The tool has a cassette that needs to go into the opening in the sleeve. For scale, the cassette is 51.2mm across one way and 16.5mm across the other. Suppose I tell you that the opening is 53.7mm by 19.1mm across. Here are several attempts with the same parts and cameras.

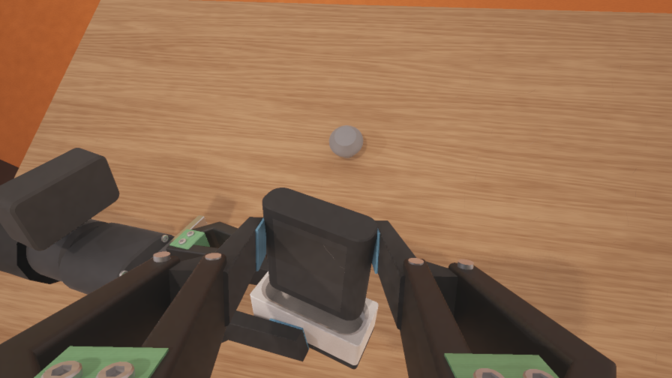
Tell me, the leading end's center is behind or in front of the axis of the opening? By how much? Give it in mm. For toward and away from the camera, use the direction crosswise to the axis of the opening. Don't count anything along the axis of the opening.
2.4 mm behind
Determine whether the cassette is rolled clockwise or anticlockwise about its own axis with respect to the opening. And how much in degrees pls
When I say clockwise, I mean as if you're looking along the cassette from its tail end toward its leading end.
0°
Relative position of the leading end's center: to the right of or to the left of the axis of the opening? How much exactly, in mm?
0.8 mm right
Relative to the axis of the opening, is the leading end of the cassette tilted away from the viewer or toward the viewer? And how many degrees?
1° toward
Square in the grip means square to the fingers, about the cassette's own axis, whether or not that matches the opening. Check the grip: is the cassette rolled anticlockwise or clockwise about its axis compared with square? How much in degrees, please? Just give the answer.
26° clockwise

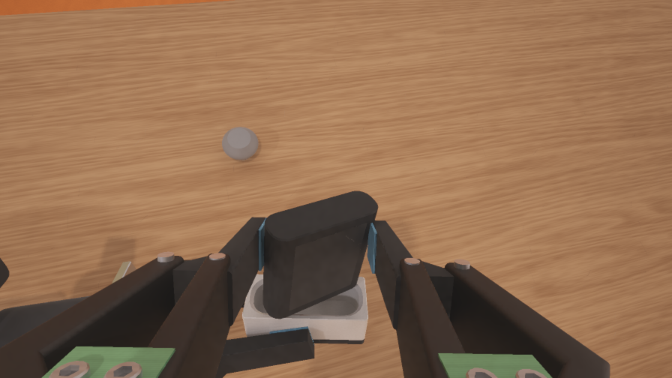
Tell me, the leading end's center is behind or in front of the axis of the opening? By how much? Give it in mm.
1.4 mm behind
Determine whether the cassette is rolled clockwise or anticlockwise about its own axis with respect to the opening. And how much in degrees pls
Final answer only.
31° anticlockwise
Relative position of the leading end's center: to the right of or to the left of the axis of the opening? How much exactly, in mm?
2.8 mm right
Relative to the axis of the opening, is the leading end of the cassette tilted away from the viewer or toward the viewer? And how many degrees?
0°
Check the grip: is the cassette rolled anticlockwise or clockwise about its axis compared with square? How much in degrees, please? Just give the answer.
31° anticlockwise

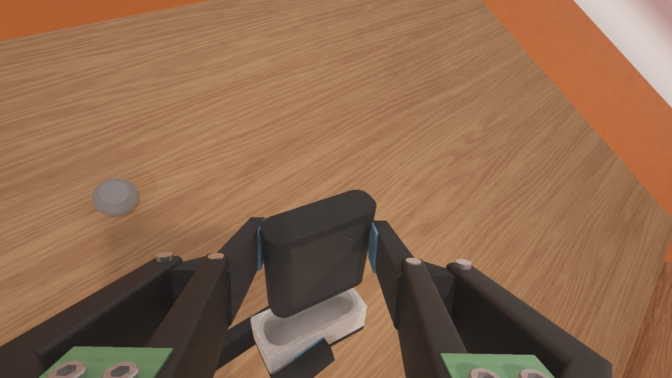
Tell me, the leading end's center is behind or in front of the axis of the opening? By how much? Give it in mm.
2.1 mm in front
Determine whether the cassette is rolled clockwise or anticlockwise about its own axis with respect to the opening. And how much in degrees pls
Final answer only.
1° clockwise
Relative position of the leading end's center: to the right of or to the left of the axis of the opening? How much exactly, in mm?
3.7 mm right
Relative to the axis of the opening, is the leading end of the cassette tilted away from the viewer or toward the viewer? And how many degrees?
2° away
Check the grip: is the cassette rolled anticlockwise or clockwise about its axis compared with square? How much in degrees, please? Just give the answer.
29° anticlockwise

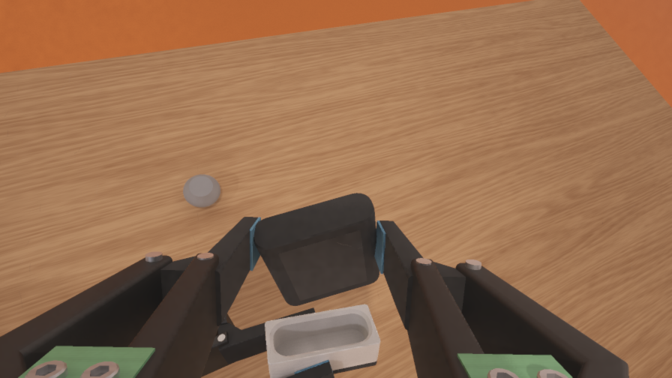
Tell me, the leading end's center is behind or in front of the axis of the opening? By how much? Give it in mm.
7.8 mm behind
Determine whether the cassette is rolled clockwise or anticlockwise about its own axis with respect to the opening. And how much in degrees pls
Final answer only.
1° anticlockwise
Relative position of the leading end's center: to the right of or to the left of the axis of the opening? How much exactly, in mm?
4.7 mm right
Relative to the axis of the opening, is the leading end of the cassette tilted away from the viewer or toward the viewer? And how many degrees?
14° away
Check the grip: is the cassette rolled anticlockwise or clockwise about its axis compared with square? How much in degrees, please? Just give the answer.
14° anticlockwise
